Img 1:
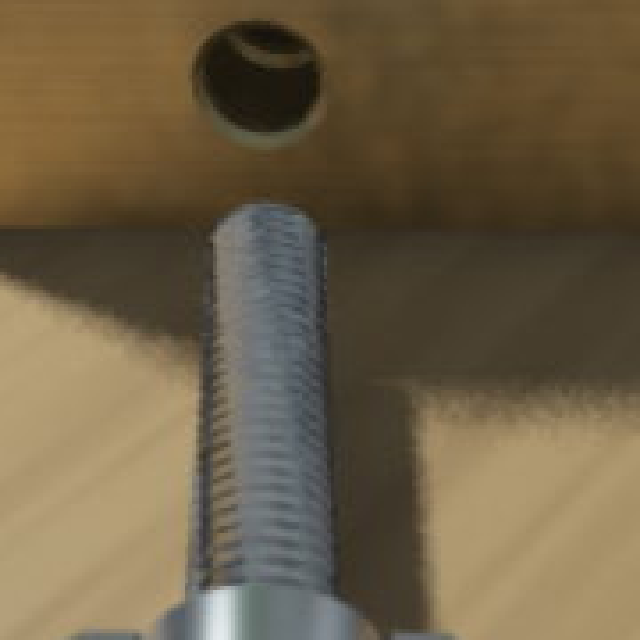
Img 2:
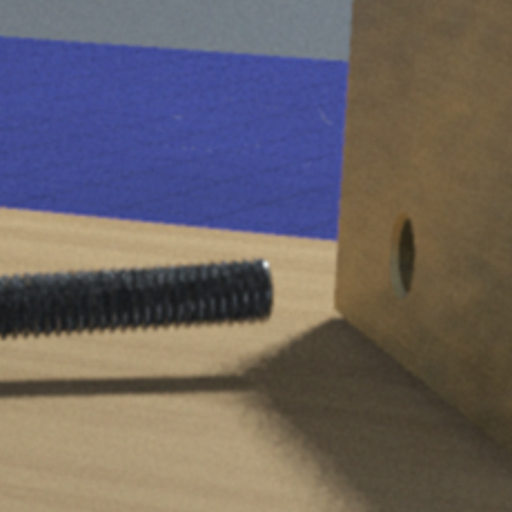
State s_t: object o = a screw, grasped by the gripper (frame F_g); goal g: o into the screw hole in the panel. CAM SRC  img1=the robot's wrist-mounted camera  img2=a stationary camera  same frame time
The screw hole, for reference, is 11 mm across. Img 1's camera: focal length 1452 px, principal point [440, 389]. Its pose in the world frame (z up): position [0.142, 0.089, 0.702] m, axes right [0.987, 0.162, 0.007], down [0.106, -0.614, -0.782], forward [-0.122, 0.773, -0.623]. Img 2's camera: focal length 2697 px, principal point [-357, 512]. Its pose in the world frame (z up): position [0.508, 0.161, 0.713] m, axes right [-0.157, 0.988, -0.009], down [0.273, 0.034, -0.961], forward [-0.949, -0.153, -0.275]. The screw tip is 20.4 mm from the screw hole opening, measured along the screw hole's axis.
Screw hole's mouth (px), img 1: [260, 86]
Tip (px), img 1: [267, 249]
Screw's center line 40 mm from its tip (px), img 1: [261, 614]
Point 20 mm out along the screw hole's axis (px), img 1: [237, 198]
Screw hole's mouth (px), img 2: [402, 255]
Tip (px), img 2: [264, 291]
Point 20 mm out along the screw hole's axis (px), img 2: [265, 256]
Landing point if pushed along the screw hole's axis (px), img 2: [404, 289]
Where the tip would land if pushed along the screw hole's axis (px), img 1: [288, 131]

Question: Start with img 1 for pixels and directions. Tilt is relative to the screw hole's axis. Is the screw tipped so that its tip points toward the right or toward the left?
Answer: Its tip points toward the left.

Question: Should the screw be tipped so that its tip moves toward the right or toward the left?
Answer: Its tip should move toward the right.

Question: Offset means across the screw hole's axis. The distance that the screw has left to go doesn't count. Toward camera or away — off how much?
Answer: 4.0 mm away from the camera.
